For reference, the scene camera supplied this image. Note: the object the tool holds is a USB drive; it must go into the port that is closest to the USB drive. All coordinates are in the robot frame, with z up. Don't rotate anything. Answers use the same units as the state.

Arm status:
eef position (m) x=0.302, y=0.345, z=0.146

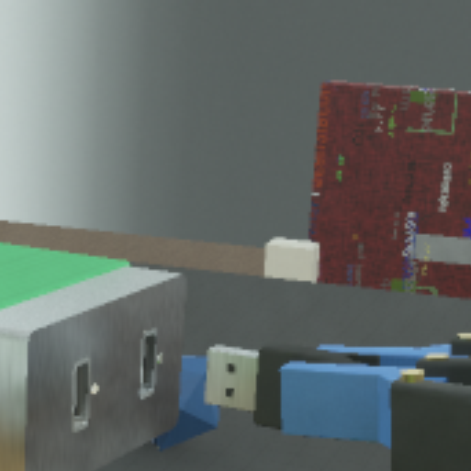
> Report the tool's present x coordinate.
0.302 m
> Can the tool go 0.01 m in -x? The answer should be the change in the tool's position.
x=-0.010, y=0.000, z=0.000
